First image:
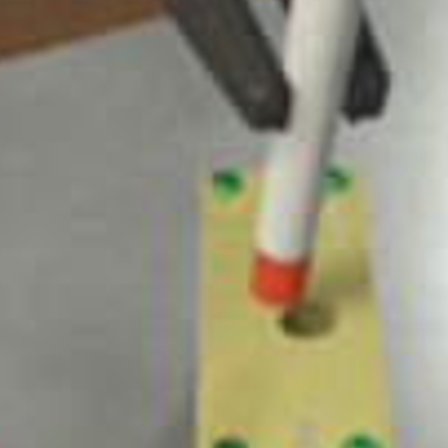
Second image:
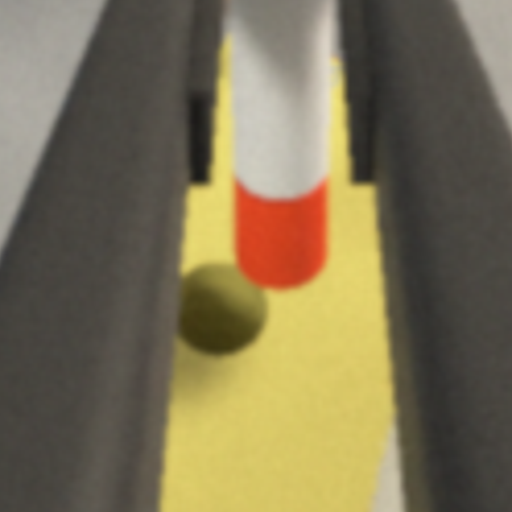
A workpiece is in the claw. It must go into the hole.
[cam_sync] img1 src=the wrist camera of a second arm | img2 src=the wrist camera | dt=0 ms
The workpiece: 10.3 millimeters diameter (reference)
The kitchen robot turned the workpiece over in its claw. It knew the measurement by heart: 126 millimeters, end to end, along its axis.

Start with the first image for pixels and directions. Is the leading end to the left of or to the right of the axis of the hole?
left
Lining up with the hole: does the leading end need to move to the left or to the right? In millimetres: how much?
right, 6 mm
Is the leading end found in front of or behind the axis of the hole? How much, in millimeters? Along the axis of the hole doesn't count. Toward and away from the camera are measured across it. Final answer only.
in front, 2 mm
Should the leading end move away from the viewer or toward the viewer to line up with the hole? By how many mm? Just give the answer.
away, 2 mm
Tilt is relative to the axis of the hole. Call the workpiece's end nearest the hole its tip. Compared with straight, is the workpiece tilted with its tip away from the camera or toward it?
It's tilted with its tip away from the camera.
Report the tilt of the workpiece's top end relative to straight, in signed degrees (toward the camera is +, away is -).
+5.1°
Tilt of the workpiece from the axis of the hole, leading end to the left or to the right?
left
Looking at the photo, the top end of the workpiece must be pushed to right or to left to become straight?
left
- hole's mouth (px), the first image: (308,321)
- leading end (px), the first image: (276,292)
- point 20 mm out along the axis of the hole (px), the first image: (309,233)
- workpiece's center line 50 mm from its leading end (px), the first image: (318,56)
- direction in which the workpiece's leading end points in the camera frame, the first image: [-0.10, 0.61, 0.78]
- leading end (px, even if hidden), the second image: (281,259)
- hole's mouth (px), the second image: (218,307)
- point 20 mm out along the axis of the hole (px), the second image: (233,176)
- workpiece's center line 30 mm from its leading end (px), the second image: (280,21)
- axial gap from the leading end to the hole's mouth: 8 mm
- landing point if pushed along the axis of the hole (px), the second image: (274,311)
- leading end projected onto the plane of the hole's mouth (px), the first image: (276,328)
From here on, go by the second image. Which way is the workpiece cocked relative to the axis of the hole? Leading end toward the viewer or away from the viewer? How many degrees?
toward, 6.9°
